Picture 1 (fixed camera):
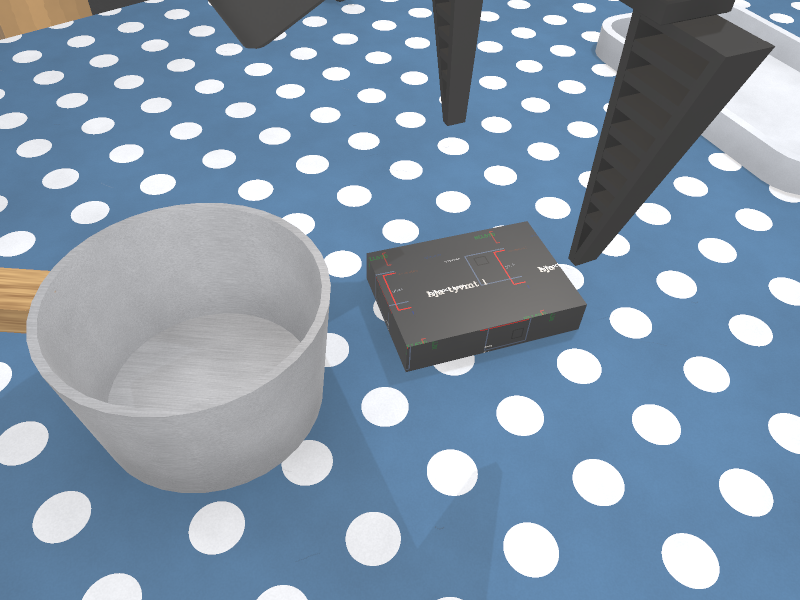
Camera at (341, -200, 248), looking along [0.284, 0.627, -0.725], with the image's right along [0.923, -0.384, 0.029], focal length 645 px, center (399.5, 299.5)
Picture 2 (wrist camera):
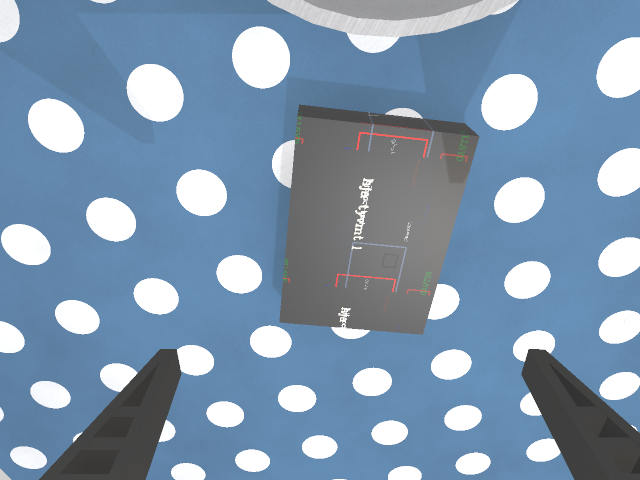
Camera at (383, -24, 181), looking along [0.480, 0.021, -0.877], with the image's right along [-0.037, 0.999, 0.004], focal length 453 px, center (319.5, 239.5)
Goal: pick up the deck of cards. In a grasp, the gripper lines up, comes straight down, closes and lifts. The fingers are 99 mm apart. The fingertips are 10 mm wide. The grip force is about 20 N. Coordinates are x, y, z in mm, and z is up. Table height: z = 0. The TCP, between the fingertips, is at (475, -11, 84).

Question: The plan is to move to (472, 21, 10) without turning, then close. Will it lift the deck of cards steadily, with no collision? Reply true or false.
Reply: false

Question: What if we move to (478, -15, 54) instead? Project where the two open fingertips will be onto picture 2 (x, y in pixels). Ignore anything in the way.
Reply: (192, 304) and (478, 304)

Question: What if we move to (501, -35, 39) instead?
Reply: (157, 327) and (404, 327)
